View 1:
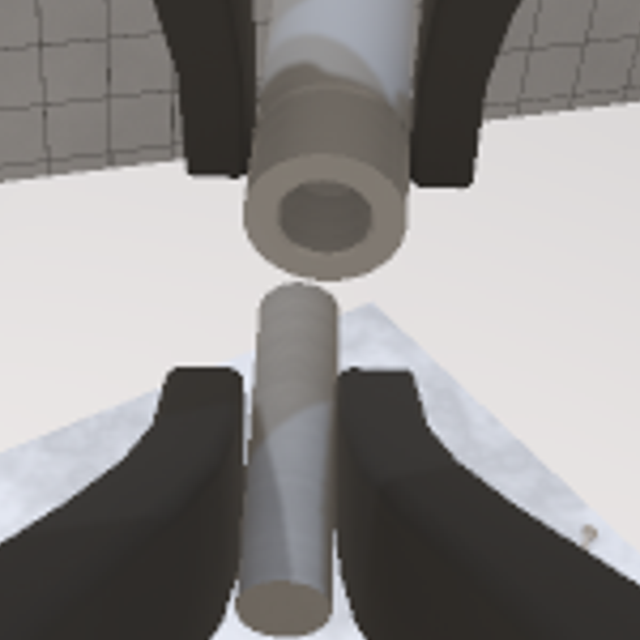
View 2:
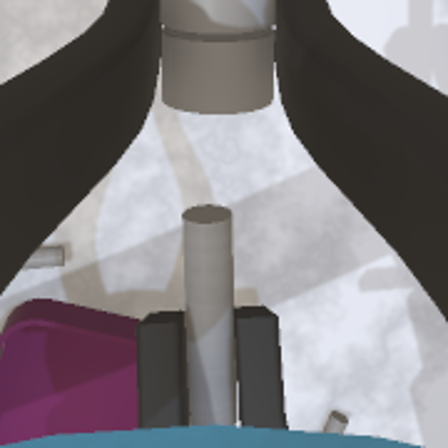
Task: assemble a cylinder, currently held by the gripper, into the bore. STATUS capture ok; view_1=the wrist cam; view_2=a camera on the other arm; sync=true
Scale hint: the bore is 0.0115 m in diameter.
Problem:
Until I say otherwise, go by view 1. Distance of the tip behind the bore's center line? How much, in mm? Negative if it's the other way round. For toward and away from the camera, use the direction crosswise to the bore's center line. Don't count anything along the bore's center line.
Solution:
-3.9

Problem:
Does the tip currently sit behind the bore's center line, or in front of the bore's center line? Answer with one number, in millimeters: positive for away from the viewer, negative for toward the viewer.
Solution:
-3.9

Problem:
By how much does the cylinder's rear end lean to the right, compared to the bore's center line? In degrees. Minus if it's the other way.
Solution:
2

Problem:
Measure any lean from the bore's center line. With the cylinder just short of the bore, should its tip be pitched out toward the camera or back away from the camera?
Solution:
Out toward the camera

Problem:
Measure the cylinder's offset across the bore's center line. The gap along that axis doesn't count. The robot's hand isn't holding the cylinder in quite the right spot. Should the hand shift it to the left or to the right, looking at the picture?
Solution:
It should shift it to the right.

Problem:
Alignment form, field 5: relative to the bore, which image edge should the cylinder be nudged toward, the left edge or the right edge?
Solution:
Right edge
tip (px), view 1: (299, 313)
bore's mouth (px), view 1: (324, 220)
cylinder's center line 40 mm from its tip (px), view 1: (283, 603)
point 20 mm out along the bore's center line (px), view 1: (314, 336)
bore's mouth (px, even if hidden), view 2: (217, 98)
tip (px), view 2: (207, 213)
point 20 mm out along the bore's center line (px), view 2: (216, 202)
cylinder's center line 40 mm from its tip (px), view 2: (213, 416)
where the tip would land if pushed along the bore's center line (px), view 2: (207, 104)
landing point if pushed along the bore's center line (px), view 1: (311, 193)
